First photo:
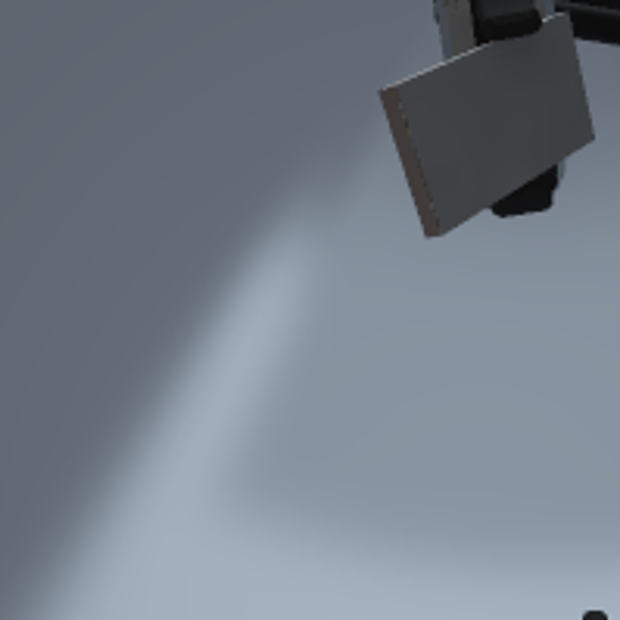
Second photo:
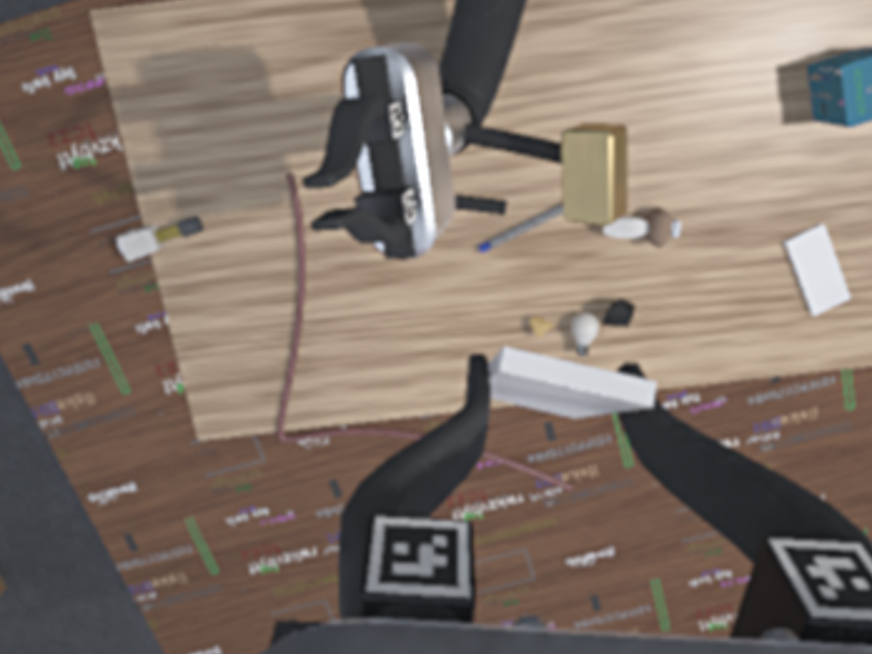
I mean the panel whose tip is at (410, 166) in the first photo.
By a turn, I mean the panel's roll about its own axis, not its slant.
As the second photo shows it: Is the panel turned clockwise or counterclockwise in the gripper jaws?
Clockwise
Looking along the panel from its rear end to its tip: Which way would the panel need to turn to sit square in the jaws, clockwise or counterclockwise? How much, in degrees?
Counterclockwise, 10.0 degrees
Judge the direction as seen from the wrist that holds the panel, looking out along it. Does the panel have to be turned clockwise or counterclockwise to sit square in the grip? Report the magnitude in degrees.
Counterclockwise, 10.0 degrees
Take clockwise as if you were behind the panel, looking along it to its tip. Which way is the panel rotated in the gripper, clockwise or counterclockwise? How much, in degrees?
Clockwise, 10.0 degrees
